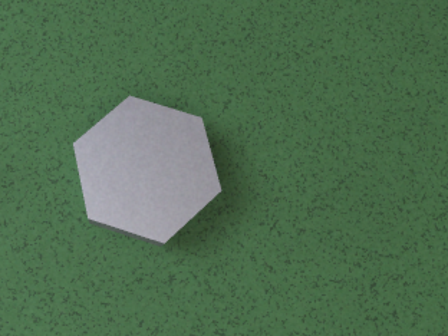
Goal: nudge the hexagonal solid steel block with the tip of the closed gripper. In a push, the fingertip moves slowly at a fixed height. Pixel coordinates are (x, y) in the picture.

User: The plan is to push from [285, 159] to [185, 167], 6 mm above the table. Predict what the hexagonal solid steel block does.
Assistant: It slides along with almost no turn.
